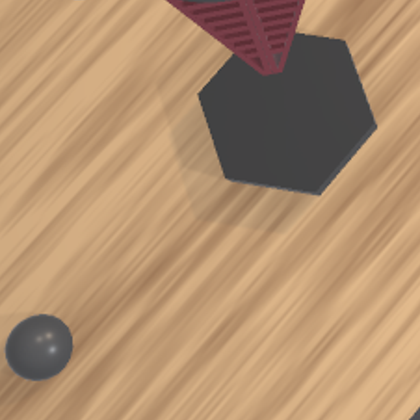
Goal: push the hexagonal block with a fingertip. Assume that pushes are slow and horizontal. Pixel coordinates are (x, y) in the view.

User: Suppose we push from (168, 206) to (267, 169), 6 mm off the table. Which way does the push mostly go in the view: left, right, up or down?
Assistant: right

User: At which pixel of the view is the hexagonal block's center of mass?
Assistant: (288, 111)

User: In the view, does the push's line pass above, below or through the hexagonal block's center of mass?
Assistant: Below it

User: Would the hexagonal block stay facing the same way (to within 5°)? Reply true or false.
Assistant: false
